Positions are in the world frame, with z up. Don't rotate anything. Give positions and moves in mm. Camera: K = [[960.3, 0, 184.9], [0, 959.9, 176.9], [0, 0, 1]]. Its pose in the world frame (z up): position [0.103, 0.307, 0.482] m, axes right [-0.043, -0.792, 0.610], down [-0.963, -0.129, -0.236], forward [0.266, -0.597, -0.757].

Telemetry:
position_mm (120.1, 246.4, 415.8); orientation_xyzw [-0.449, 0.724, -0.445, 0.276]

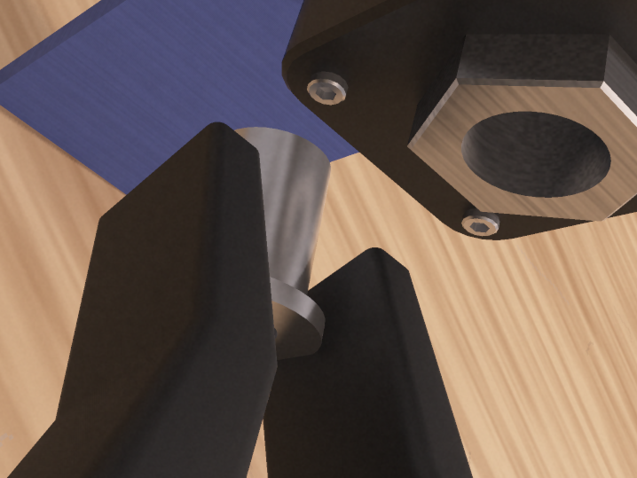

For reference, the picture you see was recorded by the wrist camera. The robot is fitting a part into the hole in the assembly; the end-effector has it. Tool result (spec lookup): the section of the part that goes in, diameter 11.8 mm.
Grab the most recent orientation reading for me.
[-0.449, 0.724, -0.445, 0.276]
